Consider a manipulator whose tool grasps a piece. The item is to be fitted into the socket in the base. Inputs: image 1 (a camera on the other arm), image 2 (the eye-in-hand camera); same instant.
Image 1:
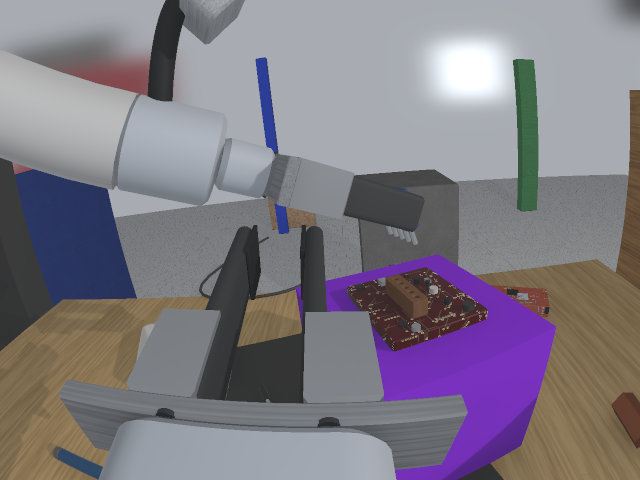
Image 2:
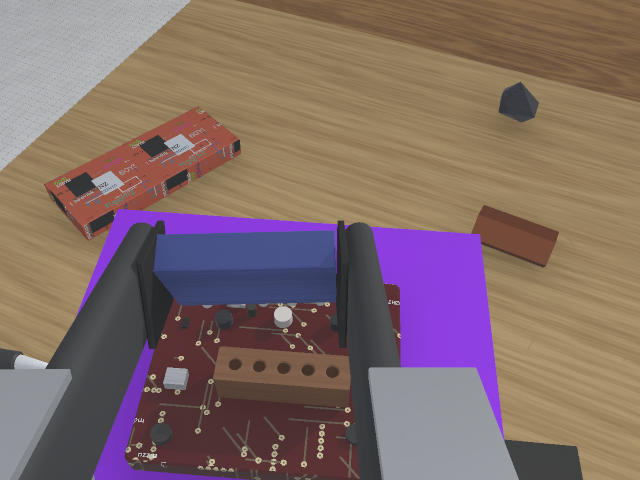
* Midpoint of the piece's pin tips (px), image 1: (402, 238)
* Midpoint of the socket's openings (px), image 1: (405, 287)
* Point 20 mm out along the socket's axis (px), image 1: (405, 261)
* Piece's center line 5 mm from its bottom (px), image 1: (400, 232)
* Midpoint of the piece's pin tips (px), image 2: (263, 301)
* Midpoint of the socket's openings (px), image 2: (283, 367)
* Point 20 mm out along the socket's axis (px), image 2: (281, 335)
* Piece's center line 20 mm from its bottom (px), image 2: (254, 277)
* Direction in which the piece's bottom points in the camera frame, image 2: [0.03, 0.39, 0.92]
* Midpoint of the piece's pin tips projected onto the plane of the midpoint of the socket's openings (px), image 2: (269, 363)
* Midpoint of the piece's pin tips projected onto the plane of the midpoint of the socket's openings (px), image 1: (403, 284)
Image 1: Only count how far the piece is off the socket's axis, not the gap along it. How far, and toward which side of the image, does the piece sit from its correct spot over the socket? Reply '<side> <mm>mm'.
left 1.1mm
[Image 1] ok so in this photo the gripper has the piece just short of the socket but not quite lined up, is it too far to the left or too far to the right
too far to the left
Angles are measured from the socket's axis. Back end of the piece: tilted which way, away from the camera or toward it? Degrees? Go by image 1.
Toward the camera, 7°
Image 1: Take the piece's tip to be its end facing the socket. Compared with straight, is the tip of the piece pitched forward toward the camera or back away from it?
The tip is pitched back away from the camera.
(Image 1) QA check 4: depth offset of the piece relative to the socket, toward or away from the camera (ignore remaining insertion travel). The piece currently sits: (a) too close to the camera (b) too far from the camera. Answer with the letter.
b
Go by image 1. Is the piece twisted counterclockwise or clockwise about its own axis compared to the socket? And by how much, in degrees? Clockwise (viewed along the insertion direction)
Counterclockwise, 5 degrees
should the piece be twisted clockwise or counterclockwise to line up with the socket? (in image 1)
clockwise
